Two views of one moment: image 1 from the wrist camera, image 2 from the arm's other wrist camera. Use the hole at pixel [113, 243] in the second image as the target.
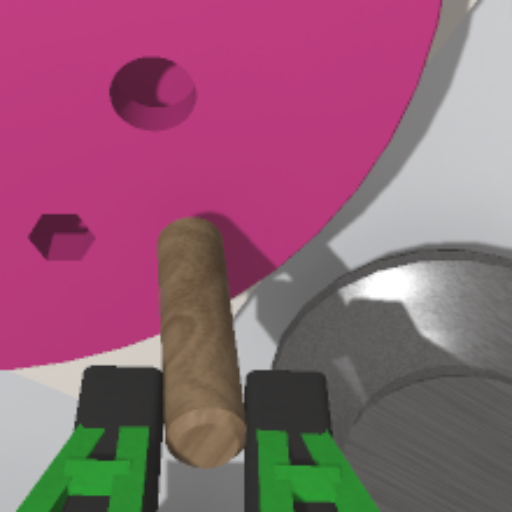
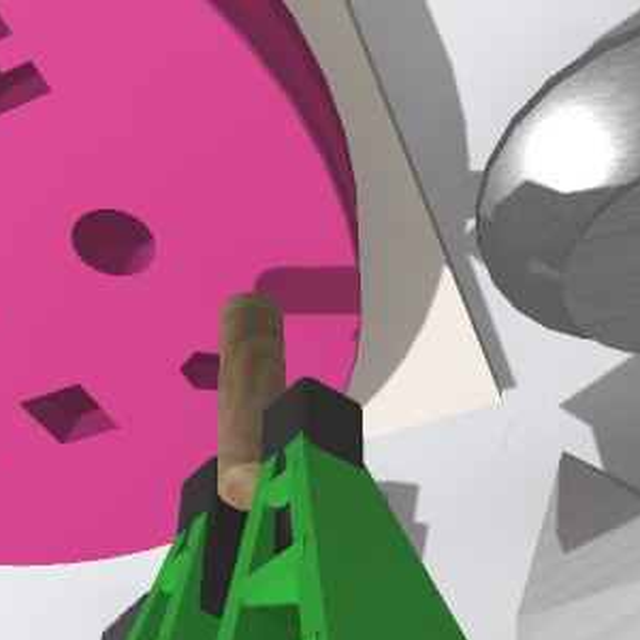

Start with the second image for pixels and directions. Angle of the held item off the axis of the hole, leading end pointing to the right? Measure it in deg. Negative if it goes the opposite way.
-2

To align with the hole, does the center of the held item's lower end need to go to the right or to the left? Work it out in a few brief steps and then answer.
Leading end at [251, 312], hole at [113, 243]
Gap along the axis ≈ 4.6 mm
Pushed straight in, it lands at [253, 289]
Its miss has a component of 143.6 px to the right
Scale that way ≈ 7.48 px/mm
Offset = 143.6 / 7.48 = 19.2 mm
Final answer: Left

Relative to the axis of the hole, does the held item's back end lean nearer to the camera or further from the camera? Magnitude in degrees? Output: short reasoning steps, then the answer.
Leading end at [251, 312]
30 mm back along its center line: [254, 477]
If it were straight, that would be at [241, 488]
The difference has a component of 12.5 px nearer to the camera
At about 5.19 px/mm, that's 12.5 / 5.19 = 2.4 mm
Its back end leans asin(2.4 / 30) = 5° that way, so its leading end points further from the camera
Final answer: Nearer, 5°

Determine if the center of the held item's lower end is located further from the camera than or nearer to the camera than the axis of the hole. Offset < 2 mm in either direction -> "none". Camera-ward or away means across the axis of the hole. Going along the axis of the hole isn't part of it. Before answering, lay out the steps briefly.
The second image: leading end at [251, 312], hole at [113, 243]
The first image: leading end at [189, 238], hole at [153, 94]
Let g be the gap along the axis, d the offset away from the second image's camera, and s the offset to the right in the second image
s ≈ 19.2 mm
In the second image it looks 4.3 mm out along the axis: 0.65 g + 0.76 d - 0.09 s = 4.3
In the first image it looks 7.0 mm across the axis (right is positive): -0.84 d + 0.54 s = 7.0
Solving: g = 4.6 mm, d = 4.0 mm
Final answer: Further

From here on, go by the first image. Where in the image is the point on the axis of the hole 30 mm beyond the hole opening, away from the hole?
[133, 252]

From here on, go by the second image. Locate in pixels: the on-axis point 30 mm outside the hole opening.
[81, 415]

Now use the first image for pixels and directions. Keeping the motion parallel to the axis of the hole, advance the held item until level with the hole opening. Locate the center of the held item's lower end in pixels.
[190, 216]
